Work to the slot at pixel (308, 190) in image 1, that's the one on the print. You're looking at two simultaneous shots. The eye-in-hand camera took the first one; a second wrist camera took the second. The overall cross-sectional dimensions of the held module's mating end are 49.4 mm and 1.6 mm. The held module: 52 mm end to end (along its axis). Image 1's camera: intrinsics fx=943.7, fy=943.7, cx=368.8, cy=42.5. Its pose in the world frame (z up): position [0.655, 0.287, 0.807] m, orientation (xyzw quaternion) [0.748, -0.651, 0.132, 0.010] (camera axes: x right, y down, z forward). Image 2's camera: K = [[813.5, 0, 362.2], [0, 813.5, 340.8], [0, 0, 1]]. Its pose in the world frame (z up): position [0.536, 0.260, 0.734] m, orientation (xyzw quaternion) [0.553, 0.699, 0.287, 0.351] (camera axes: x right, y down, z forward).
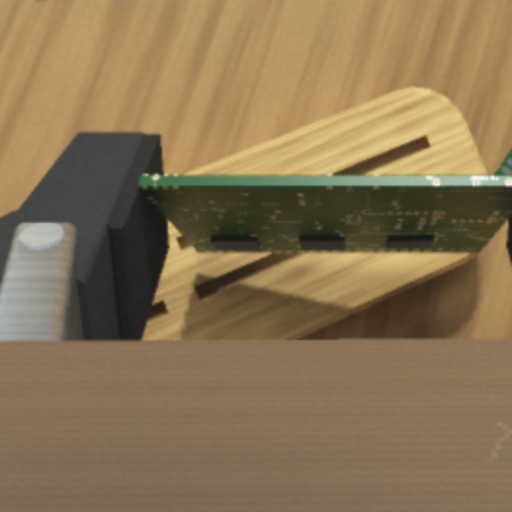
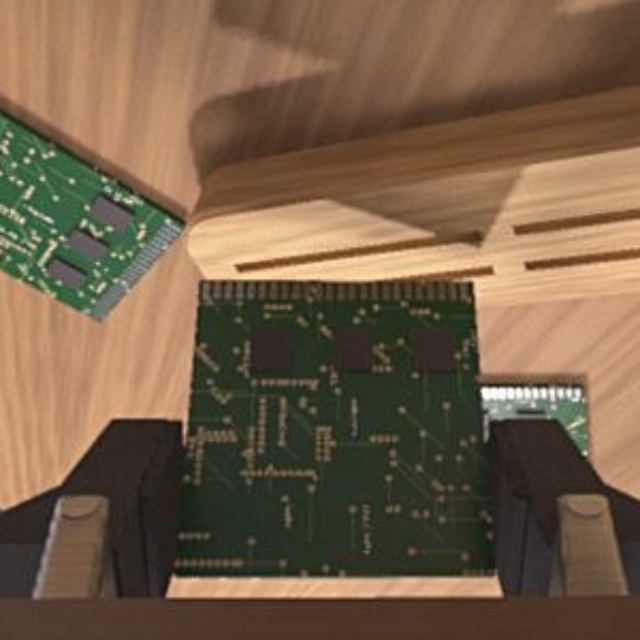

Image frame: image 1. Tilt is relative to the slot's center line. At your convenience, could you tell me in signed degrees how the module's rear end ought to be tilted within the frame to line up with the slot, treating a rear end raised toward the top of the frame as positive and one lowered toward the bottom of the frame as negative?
-12°
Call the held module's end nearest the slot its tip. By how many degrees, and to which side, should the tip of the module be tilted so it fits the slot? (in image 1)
10° to the left
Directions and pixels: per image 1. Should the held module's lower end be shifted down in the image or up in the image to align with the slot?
up
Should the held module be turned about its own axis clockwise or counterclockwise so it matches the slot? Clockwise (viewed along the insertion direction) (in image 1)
counterclockwise
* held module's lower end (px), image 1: (339, 248)
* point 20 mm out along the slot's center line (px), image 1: (325, 190)
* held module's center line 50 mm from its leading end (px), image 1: (337, 184)
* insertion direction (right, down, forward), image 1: [-0.21, 0.16, 0.97]
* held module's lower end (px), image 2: (337, 281)
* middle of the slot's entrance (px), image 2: (367, 285)
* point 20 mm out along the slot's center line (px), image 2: (349, 367)
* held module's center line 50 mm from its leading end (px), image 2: (335, 565)
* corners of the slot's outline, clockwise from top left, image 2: (253, 294), (492, 265), (495, 275), (259, 302)
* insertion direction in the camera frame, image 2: [0.17, -0.79, 0.59]
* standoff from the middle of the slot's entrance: 9 mm
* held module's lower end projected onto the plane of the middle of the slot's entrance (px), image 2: (346, 246)
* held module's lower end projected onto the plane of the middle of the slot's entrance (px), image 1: (331, 246)
